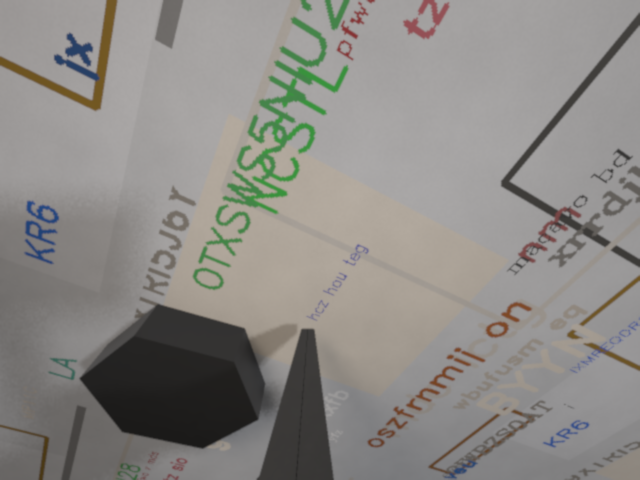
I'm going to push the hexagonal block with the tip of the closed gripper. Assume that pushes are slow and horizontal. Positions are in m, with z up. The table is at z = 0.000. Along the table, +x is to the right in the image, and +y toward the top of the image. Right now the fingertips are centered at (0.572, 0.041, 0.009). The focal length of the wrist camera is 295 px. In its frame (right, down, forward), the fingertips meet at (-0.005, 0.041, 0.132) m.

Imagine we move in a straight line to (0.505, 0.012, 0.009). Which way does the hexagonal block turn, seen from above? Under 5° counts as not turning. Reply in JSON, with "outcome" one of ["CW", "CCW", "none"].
{"outcome": "CCW"}
